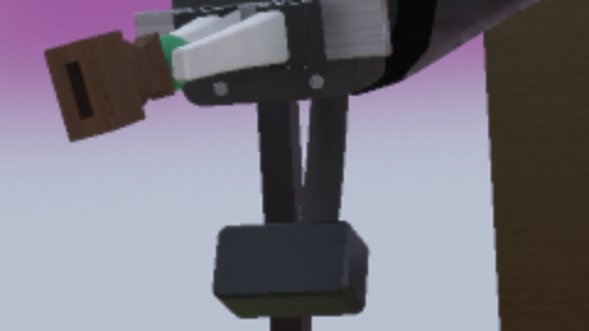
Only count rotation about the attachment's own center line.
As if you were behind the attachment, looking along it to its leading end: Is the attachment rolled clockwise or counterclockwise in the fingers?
Clockwise
